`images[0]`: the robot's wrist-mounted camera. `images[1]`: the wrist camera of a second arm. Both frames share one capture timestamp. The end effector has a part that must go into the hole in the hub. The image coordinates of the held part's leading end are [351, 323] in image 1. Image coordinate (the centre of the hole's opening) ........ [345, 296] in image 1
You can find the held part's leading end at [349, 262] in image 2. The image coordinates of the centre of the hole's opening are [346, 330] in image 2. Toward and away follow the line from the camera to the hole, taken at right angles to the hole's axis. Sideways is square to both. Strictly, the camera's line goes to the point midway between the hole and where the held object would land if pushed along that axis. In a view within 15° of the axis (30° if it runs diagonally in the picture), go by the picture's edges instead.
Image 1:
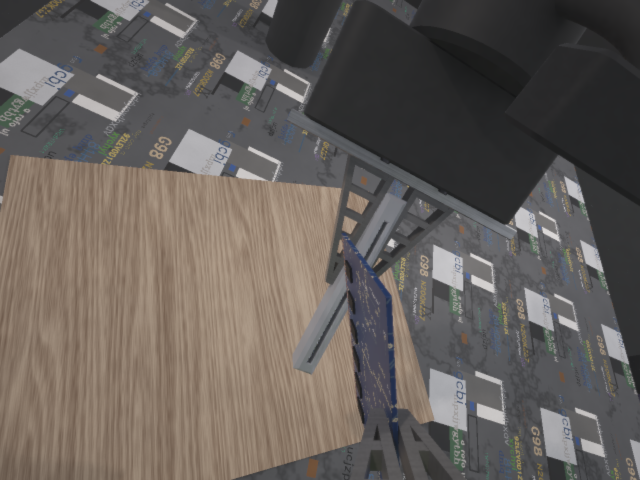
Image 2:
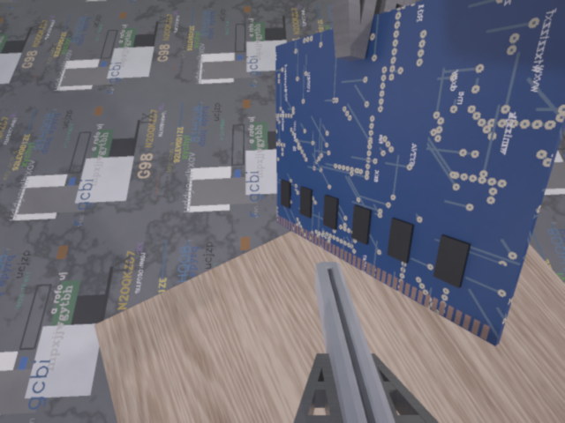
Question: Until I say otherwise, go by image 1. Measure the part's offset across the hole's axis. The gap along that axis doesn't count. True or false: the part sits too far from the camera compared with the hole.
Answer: True
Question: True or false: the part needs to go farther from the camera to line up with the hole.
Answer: False
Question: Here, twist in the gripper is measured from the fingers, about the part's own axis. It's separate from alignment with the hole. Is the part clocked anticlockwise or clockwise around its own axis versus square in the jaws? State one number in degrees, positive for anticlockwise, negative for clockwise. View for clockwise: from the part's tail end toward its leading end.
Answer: +7
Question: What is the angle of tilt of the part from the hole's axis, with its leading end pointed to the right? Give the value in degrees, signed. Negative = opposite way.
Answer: 0
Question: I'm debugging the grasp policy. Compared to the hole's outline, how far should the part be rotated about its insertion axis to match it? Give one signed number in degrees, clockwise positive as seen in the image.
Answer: 33°
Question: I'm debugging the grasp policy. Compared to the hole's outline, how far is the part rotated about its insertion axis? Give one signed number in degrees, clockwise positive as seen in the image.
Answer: -33°
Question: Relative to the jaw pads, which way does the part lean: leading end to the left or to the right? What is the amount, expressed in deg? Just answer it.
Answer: Left, 7 degrees
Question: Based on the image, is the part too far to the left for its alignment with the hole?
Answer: Yes
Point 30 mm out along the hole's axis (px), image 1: [356, 322]
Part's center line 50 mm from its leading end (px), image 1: [378, 392]
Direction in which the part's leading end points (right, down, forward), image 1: [-0.11, -0.29, 0.95]
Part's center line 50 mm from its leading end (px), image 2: [362, 101]
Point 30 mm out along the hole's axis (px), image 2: [353, 252]
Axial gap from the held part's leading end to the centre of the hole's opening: 24.5 mm
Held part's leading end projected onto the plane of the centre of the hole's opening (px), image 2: [344, 323]
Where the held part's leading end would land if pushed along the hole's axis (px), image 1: [342, 302]
